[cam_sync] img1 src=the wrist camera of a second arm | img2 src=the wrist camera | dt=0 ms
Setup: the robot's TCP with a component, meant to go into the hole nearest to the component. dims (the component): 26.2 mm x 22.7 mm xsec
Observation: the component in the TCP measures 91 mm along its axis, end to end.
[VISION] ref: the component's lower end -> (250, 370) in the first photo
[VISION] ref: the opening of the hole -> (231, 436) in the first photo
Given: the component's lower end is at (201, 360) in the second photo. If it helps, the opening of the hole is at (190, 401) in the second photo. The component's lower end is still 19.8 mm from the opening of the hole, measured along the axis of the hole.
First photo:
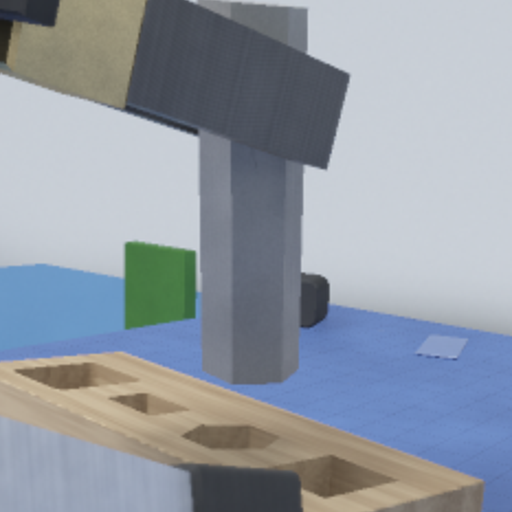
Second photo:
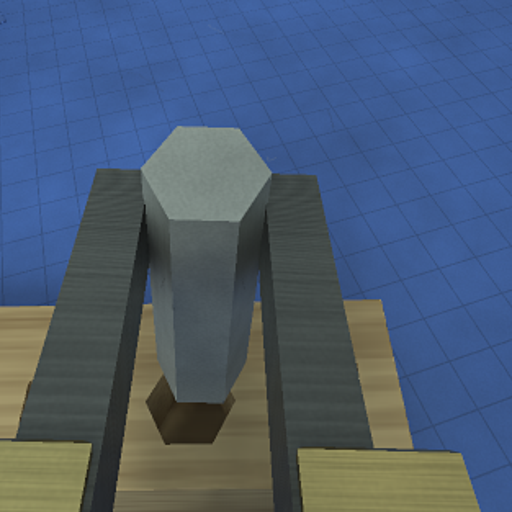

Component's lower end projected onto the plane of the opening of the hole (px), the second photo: (205, 393)

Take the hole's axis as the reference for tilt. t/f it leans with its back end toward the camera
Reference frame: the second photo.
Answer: true

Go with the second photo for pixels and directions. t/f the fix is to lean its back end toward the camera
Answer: false
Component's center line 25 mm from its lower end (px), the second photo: (202, 322)

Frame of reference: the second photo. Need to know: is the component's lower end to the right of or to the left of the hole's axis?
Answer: Right

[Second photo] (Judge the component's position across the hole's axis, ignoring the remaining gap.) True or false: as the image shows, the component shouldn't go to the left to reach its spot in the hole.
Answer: False
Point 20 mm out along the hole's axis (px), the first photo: (233, 366)

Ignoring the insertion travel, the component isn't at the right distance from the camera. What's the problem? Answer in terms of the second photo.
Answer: It's too far from the camera.

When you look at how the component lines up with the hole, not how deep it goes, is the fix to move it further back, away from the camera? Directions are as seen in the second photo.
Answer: No
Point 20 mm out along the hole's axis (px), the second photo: (185, 368)

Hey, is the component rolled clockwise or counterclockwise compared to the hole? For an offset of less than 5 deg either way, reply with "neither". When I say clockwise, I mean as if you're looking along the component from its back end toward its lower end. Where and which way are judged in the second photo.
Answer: neither
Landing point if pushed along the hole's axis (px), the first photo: (248, 439)

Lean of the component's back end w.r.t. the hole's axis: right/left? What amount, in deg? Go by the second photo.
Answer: 3 deg right

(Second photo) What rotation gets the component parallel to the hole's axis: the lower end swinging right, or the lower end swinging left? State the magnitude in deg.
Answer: 3 deg right
